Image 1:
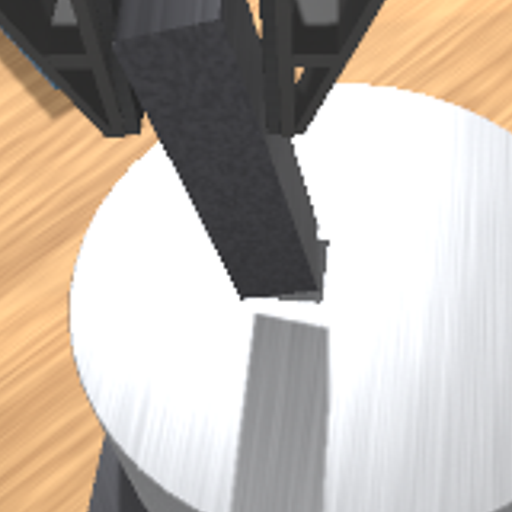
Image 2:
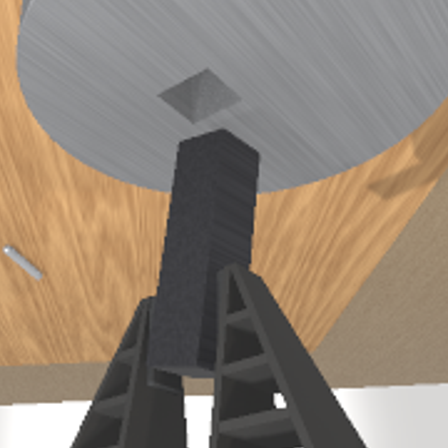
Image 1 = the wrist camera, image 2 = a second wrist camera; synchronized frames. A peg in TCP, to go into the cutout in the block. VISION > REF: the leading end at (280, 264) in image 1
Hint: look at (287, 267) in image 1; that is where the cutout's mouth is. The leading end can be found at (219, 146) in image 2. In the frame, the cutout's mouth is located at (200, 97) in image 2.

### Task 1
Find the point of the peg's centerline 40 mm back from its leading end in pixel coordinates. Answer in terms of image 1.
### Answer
(203, 72)
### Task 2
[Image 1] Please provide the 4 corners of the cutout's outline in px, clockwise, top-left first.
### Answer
(254, 233), (329, 239), (322, 303), (243, 297)
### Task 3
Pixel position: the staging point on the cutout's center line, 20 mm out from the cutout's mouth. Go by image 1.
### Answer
(284, 193)
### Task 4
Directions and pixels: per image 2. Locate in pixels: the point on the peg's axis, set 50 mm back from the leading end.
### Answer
(194, 365)
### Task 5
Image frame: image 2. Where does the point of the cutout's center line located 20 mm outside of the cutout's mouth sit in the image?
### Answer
(206, 168)
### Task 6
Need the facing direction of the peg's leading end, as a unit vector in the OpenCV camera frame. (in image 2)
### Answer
[0.12, -0.90, 0.41]
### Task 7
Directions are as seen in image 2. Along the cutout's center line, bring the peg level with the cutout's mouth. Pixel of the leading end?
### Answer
(216, 111)
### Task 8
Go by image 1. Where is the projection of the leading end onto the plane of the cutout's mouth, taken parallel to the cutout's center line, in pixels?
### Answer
(282, 298)
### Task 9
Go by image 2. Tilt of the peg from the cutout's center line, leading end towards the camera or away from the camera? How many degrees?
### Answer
Towards, 7 degrees
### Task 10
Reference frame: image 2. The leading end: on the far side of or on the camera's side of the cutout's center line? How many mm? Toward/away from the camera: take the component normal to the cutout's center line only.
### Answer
Far side, 6.0 mm
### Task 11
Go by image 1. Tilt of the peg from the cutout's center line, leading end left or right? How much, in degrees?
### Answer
Right, 13 degrees
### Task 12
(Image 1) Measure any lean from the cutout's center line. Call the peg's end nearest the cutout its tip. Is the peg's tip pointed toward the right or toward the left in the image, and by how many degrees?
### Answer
Toward the right, 13°
